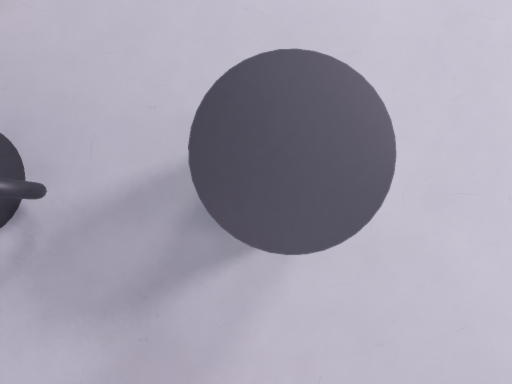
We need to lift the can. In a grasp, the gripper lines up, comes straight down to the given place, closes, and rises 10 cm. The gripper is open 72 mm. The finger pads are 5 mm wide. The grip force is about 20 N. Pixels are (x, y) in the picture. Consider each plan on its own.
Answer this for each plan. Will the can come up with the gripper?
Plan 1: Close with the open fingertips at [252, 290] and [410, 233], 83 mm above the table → No.
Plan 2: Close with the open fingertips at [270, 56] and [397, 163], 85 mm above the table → No.
